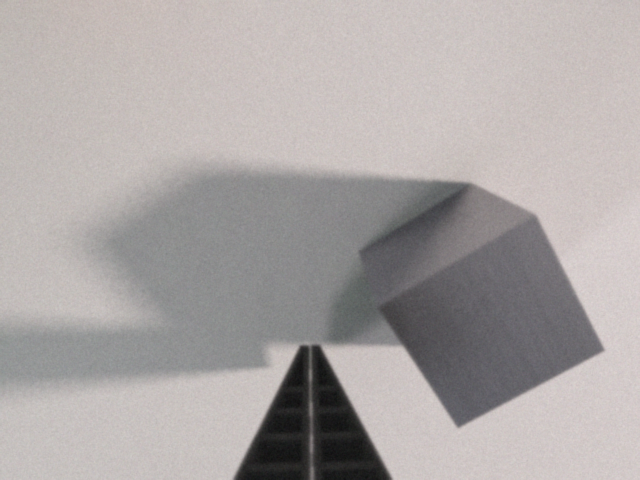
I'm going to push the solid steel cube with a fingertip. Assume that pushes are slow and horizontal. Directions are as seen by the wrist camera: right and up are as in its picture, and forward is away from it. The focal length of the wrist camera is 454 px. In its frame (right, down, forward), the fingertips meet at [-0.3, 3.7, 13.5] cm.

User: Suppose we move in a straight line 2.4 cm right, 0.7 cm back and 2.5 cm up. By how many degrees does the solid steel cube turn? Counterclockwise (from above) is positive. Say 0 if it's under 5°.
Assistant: -25

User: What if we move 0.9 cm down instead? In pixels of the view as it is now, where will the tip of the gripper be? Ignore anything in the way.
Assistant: [310, 395]

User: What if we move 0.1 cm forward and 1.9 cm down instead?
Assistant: [310, 425]
